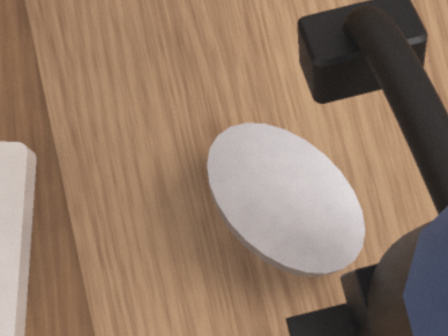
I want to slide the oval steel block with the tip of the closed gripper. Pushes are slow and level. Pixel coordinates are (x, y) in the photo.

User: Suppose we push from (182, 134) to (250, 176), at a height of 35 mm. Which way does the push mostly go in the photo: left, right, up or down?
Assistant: right

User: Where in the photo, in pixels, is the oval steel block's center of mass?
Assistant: (283, 202)

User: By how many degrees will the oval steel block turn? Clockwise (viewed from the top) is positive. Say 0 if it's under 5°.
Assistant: 0
